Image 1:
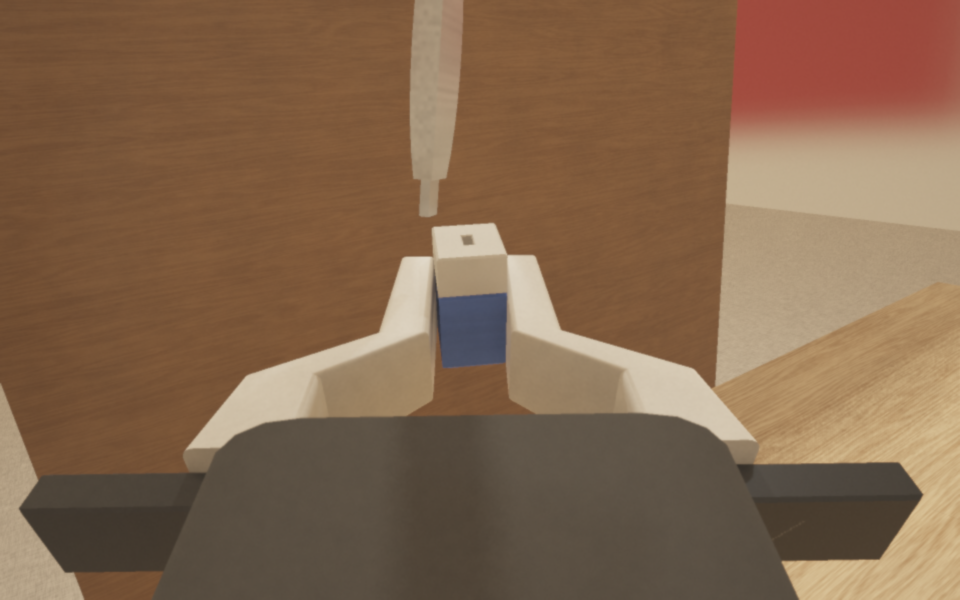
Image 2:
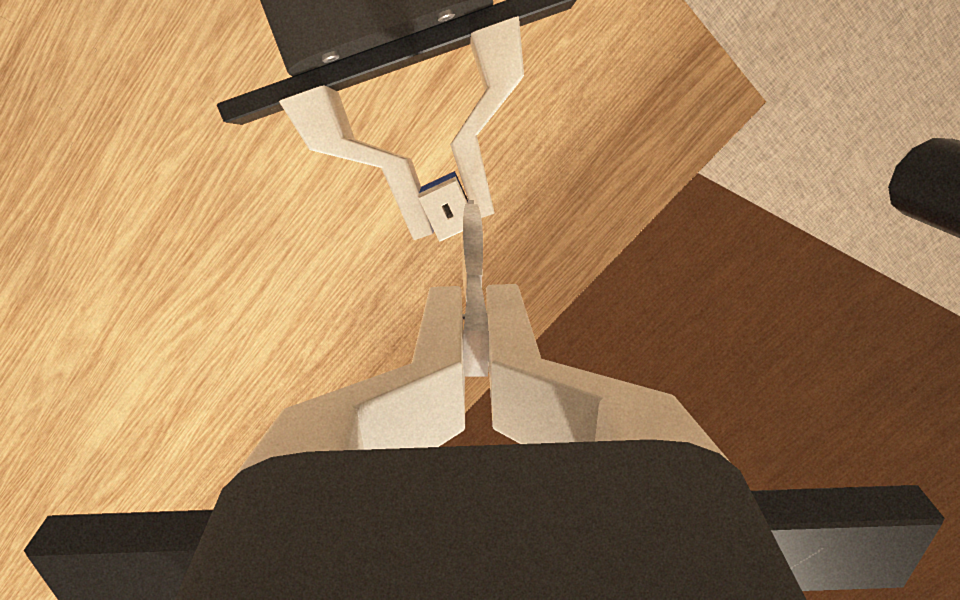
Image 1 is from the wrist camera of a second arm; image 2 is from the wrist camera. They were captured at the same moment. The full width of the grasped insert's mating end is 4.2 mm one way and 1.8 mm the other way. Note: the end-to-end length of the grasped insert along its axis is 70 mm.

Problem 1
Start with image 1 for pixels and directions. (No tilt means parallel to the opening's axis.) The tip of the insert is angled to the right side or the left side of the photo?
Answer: It is angled to the left side.

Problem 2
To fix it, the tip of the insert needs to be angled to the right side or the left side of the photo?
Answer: It needs to be angled to the right side.

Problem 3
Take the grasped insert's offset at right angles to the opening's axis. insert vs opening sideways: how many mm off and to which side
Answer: 7.1 mm, left

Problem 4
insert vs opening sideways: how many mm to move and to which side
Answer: 7.1 mm, right

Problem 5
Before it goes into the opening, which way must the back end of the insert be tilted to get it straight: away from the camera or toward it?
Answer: The back end must be tilted 12° toward the camera.

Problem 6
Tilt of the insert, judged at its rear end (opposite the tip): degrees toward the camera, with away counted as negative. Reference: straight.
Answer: -12°

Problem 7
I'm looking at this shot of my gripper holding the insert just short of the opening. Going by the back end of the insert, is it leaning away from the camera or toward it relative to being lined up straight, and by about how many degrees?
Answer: Away from the camera, 12°
